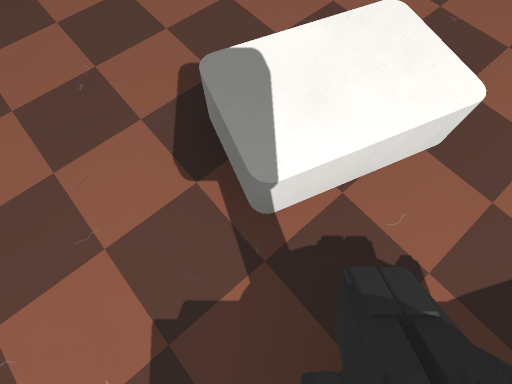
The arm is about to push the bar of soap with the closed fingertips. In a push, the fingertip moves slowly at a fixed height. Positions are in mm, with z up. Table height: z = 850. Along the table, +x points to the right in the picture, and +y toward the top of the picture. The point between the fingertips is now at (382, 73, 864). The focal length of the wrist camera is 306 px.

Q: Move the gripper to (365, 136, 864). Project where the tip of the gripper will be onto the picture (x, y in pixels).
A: (299, 123)

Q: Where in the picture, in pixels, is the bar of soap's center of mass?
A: (331, 101)

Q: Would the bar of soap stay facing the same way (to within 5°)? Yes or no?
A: No
